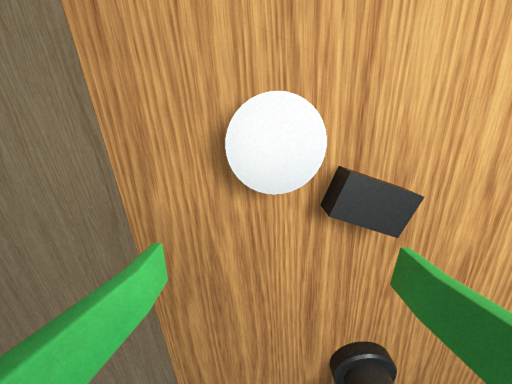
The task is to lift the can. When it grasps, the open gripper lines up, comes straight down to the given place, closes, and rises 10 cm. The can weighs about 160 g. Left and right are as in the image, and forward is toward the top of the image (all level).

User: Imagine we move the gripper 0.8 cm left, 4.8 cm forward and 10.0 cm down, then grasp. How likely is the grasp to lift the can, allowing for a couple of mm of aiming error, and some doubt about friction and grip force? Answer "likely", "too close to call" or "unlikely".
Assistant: too close to call
